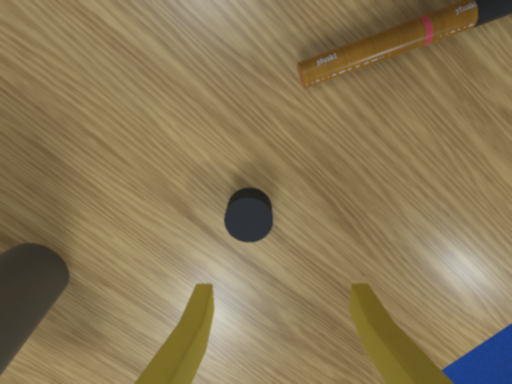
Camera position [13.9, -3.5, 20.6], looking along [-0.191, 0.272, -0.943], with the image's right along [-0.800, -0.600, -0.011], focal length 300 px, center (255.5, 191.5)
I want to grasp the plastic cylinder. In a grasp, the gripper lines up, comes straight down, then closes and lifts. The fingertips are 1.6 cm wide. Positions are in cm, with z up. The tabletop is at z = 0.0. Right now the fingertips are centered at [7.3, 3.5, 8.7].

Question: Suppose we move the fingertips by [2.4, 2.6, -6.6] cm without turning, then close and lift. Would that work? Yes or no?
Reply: No

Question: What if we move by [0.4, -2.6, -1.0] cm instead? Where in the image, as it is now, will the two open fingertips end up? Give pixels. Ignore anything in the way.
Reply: [239, 244] and [374, 243]

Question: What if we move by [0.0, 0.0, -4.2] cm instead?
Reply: [223, 252] and [330, 251]
